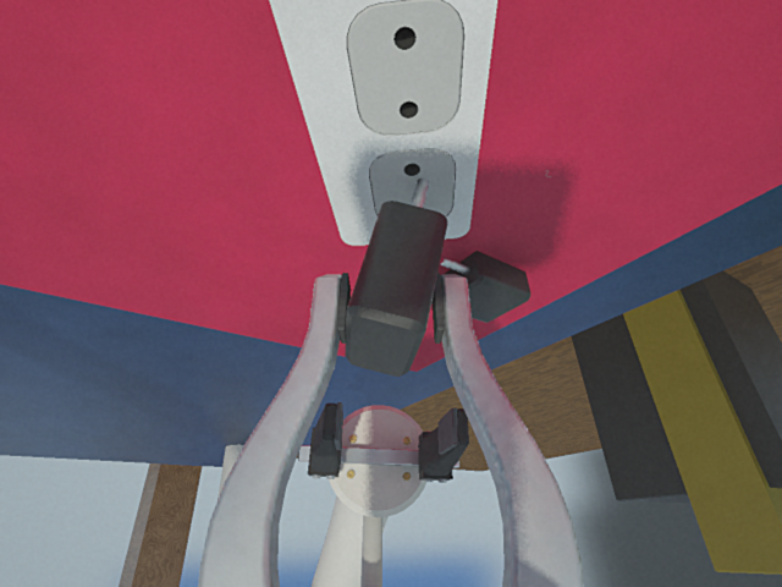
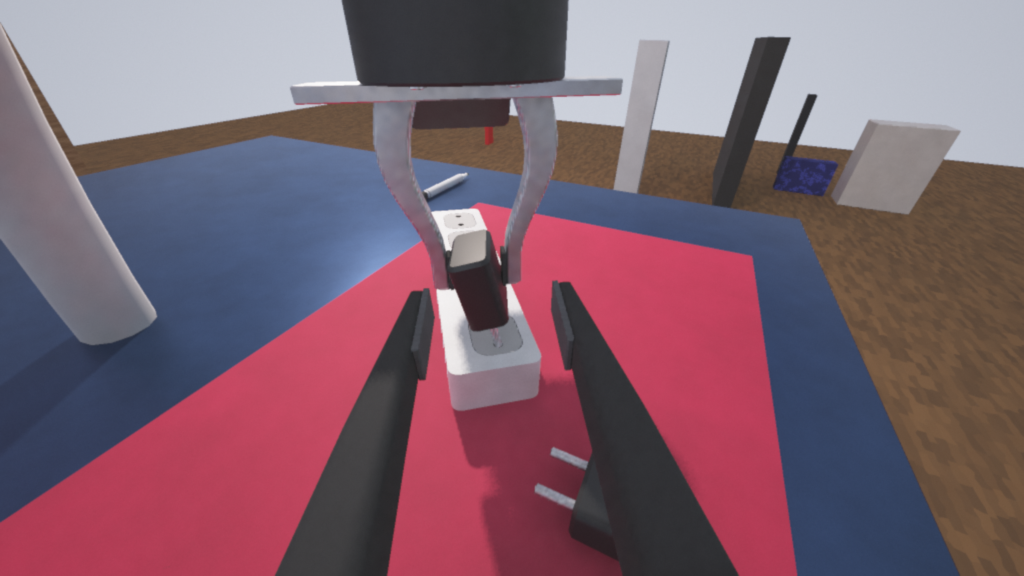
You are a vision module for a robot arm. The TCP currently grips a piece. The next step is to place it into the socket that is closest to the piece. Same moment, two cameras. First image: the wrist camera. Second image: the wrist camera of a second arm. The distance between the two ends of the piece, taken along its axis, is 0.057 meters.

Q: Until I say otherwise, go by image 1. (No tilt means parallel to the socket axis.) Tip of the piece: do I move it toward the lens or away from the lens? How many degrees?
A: Toward the lens, 3.2°
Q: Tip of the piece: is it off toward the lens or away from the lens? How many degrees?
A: Away from the lens, 3.2°
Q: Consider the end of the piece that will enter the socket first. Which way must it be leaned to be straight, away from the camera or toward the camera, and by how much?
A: Toward the camera, 3.2°
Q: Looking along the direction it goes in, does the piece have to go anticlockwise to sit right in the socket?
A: Yes
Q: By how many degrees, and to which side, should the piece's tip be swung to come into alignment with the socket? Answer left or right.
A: 14.3 degrees, left
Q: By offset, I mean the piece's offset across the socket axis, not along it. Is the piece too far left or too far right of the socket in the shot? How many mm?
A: Right, 1 mm
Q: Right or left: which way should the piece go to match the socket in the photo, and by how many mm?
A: Left, 1 mm
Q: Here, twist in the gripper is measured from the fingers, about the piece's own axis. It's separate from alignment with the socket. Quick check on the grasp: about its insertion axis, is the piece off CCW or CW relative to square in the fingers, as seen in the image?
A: CW
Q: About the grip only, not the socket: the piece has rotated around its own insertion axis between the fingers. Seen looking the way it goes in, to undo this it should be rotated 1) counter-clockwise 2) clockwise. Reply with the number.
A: 1
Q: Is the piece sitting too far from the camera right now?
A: Yes
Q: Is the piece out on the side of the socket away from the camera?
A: Yes
